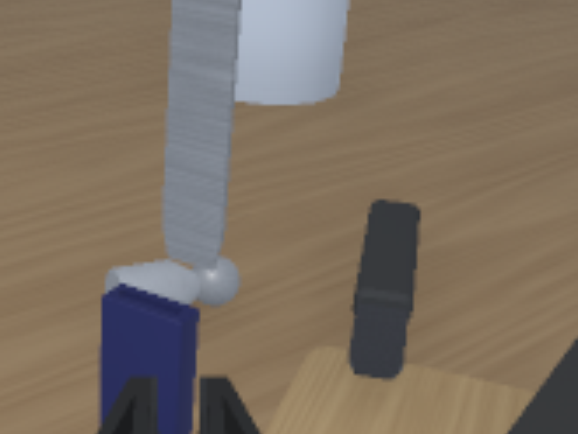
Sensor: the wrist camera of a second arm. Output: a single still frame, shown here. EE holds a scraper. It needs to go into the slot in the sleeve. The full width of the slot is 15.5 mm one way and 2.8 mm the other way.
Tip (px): [191, 263]
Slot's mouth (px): [150, 301]
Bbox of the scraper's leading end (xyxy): [167, 255, 214, 270]
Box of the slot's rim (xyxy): [117, 289, 184, 314]
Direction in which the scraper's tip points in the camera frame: [-0.05, 0.90, 0.44]
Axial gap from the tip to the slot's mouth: 9.7 mm
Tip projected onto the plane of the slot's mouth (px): [188, 303]
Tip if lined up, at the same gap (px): [151, 261]
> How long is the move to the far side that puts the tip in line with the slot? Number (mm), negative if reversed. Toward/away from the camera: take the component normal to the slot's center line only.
-0.2
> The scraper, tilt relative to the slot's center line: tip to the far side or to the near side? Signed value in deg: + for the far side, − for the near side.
0
